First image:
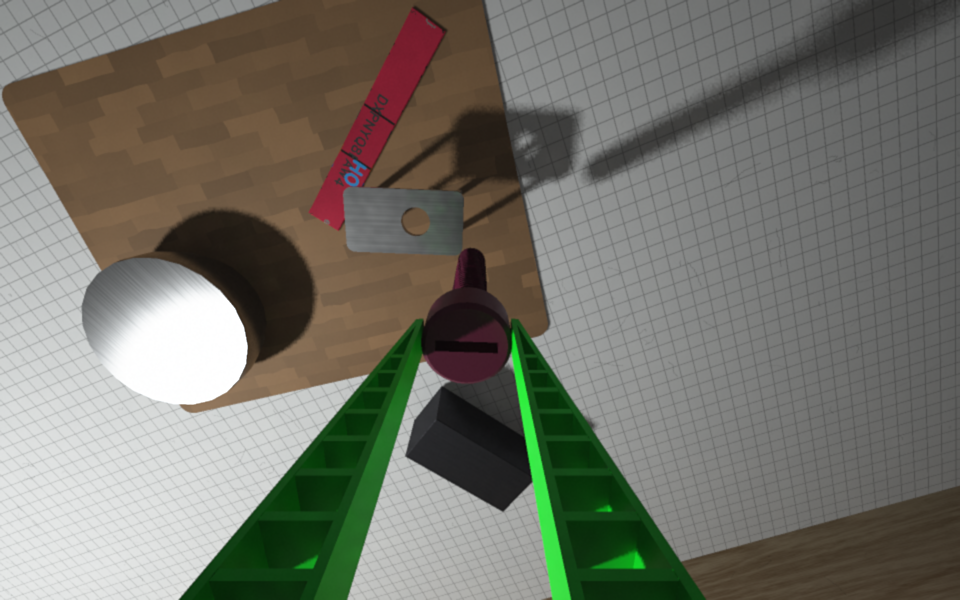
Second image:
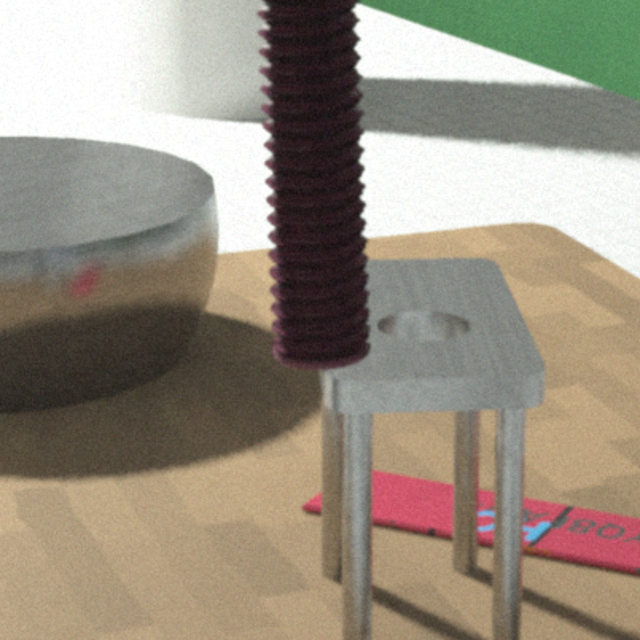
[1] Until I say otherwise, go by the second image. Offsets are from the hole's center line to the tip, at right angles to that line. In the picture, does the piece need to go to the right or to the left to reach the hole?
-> It needs to go to the right.
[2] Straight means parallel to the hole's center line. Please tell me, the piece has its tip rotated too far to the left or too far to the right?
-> Too far to the right.
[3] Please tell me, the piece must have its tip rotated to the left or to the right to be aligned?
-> To the left.
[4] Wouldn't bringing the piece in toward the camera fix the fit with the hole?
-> No
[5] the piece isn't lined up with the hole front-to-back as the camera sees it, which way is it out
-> forward, toward the camera
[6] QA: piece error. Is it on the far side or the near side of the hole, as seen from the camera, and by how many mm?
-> Near side, 34.4 mm
